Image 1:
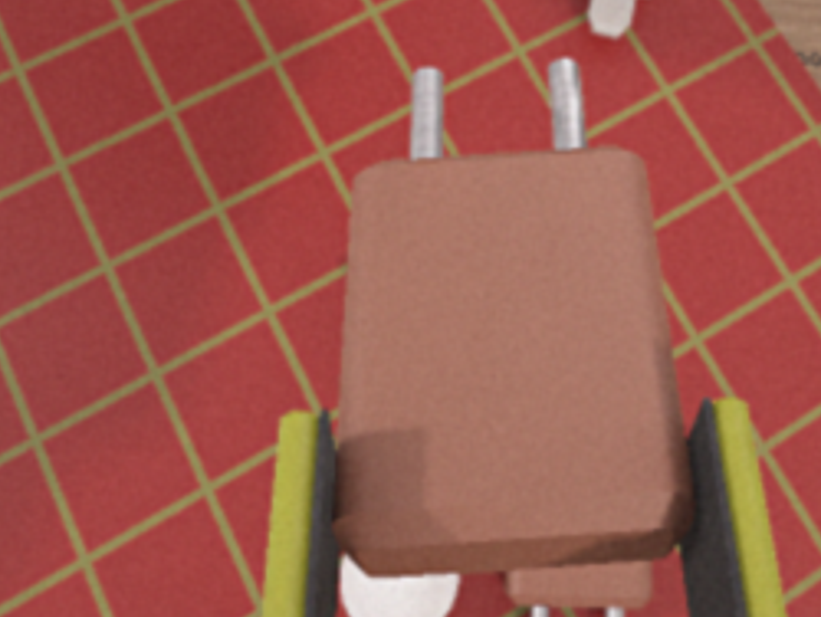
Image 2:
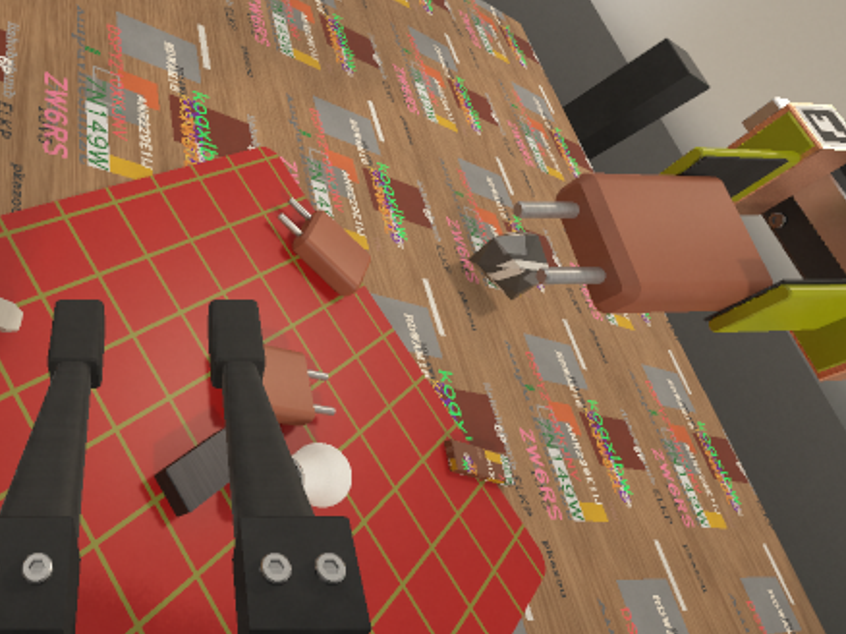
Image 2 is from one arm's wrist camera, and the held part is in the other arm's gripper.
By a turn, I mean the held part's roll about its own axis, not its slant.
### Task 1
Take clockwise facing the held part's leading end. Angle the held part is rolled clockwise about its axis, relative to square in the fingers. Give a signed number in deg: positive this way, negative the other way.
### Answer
5.0

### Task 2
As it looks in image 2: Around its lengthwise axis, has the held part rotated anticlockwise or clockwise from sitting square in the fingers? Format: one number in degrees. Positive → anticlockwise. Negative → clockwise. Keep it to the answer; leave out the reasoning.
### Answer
-5.0
